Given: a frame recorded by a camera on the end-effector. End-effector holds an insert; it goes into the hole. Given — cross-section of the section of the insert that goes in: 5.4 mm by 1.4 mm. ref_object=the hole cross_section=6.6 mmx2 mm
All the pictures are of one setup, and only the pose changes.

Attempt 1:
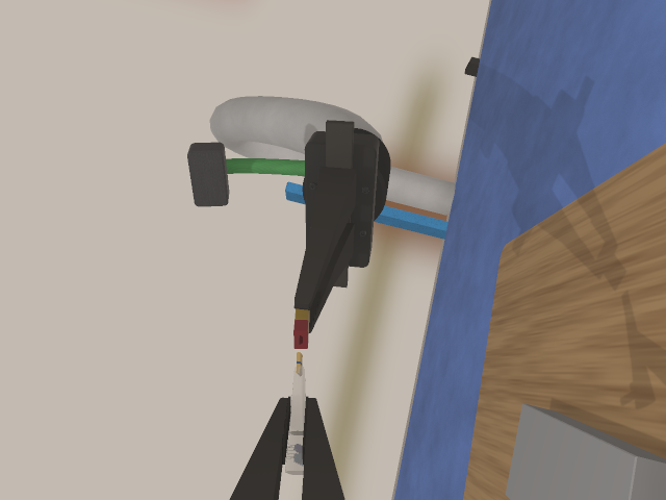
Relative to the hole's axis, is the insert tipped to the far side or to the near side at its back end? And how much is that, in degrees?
Far side, 26°

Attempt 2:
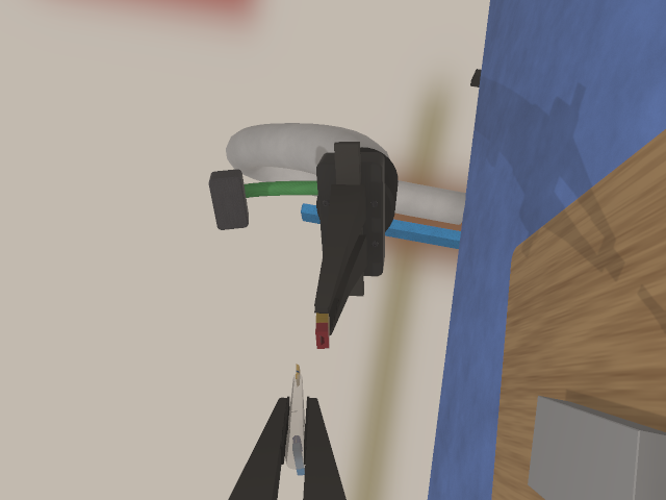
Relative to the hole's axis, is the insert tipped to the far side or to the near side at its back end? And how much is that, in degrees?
0°

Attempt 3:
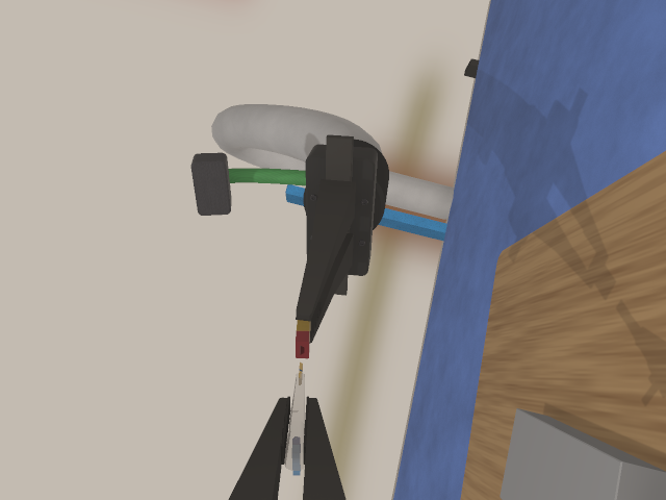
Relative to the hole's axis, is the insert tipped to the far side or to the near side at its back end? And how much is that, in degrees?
0°

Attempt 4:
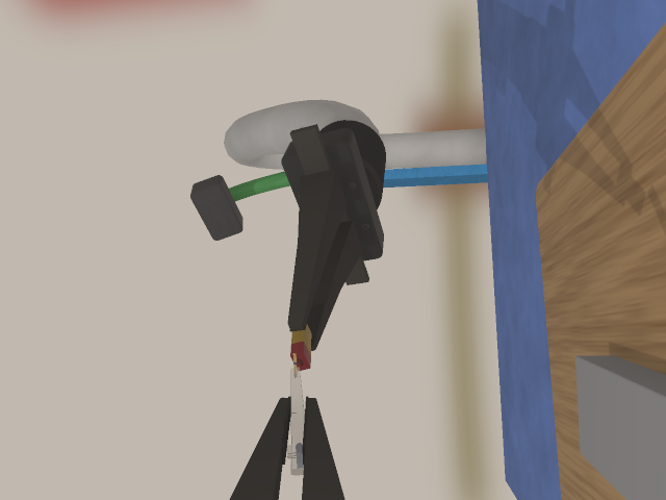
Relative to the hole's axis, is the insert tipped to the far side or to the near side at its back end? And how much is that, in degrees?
Far side, 19°

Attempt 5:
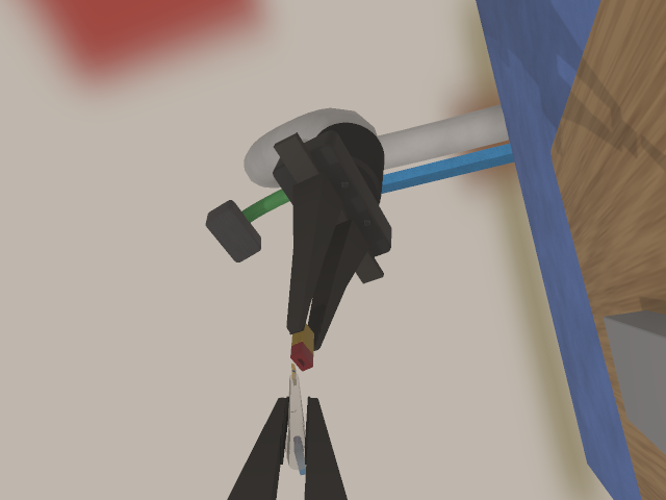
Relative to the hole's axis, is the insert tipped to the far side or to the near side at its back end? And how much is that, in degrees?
Near side, 2°

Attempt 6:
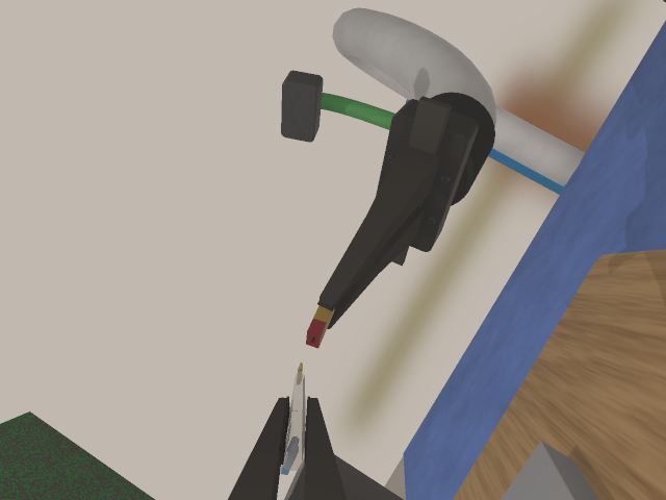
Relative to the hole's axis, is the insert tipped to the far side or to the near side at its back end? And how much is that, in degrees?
Near side, 17°

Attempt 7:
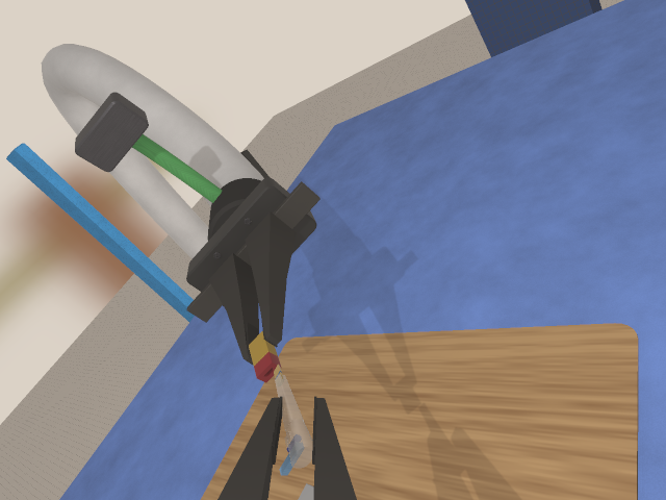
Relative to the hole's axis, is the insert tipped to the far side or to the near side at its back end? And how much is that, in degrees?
0°

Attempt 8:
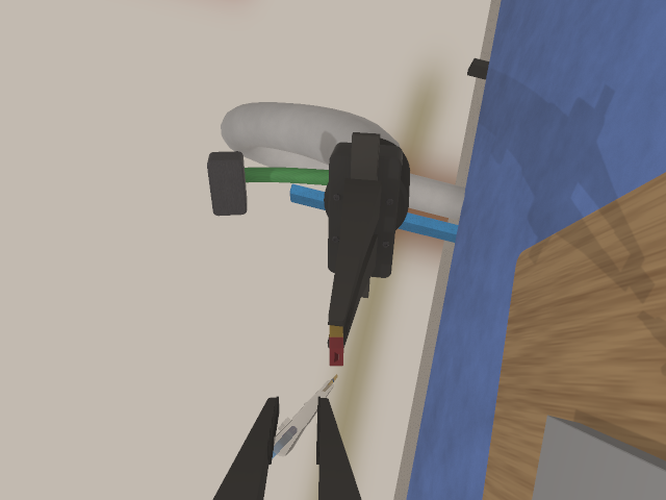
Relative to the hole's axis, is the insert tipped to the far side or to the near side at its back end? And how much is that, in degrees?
Near side, 14°
